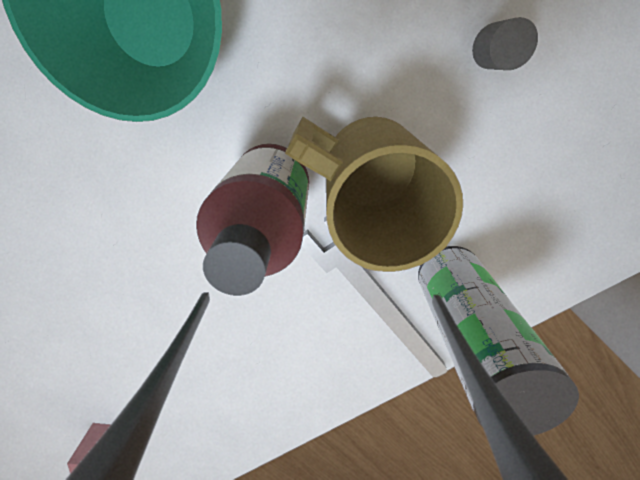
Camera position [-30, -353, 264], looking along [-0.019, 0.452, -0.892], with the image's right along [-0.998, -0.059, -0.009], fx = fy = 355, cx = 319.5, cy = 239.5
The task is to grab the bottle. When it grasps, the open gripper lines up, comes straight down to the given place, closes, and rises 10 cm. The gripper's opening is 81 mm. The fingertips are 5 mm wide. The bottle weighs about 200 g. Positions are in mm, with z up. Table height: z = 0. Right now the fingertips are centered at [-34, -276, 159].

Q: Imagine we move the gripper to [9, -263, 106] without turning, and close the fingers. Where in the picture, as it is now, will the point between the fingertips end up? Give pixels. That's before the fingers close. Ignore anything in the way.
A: [237, 252]

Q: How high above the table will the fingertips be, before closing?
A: 106 mm

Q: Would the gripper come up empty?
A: No
